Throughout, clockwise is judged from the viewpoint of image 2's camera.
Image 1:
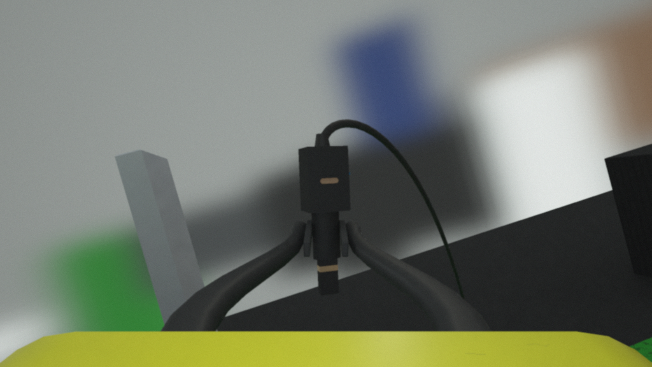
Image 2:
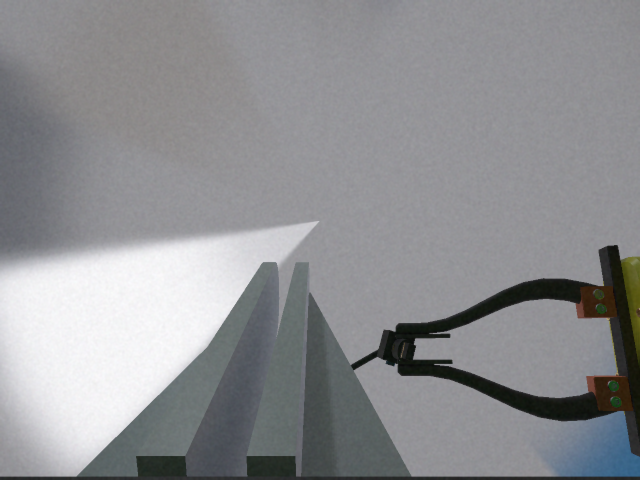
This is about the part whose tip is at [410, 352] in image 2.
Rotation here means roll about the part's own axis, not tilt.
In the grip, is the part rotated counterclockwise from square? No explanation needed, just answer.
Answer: no
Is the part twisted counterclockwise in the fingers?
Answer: no
